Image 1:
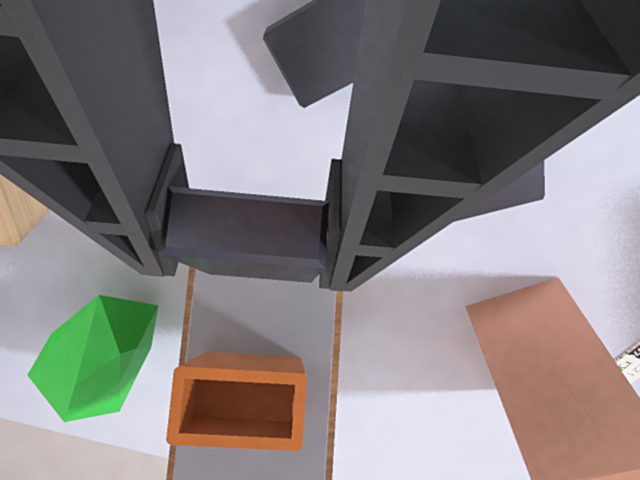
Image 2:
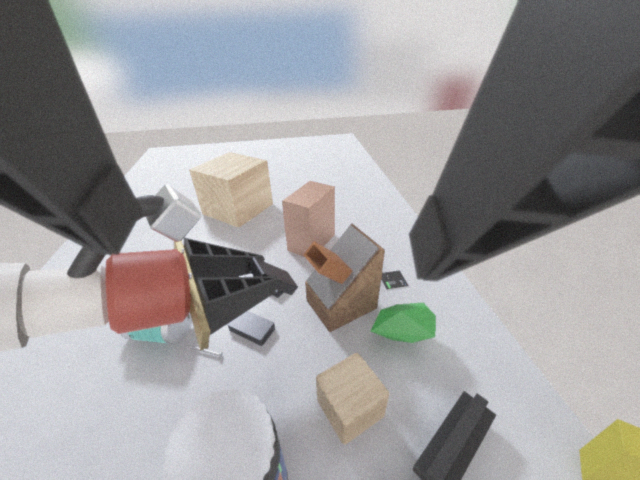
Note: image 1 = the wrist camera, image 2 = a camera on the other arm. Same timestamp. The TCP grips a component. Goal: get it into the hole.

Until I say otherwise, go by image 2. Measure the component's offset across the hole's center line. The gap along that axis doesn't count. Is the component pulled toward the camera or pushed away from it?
pushed
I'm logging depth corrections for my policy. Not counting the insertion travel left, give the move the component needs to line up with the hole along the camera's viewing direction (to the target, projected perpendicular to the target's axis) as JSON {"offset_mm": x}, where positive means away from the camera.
{"offset_mm": -15.9}
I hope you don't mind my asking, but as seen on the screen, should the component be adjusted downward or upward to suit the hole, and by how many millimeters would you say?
Upward, 35.3 mm
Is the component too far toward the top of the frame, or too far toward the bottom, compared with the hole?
Too far toward the bottom
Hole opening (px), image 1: (237, 408)
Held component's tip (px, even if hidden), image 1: (263, 258)
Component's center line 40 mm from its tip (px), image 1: (249, 233)
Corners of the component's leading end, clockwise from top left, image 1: (219, 237), (309, 245), (306, 278), (215, 270)
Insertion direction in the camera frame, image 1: [-0.07, 0.14, 0.99]
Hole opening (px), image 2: (316, 256)
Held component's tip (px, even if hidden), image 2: (290, 283)
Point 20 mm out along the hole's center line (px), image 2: (303, 249)
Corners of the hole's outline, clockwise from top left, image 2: (313, 244), (327, 259), (319, 269), (305, 254)
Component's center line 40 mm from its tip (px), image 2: (261, 271)
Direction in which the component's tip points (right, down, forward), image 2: [0.62, 0.37, 0.70]
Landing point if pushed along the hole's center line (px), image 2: (291, 284)
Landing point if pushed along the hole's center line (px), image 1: (263, 258)
